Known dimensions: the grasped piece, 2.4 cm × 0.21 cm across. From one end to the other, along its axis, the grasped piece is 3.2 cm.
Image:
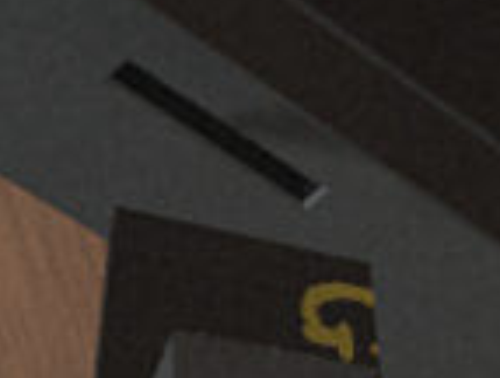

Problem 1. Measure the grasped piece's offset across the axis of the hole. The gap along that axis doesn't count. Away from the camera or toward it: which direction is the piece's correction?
Toward the camera.
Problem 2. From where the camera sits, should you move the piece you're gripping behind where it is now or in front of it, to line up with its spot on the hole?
In front
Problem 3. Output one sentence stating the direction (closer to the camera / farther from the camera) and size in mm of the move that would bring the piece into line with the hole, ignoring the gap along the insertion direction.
Move it 1.9 mm closer to the camera.
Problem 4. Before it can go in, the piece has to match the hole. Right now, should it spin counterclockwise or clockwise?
clockwise
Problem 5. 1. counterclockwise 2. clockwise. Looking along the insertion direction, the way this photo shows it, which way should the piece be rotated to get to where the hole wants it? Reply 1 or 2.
2
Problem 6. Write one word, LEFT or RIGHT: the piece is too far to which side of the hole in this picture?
RIGHT
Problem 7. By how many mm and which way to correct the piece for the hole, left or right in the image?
2.0 mm left
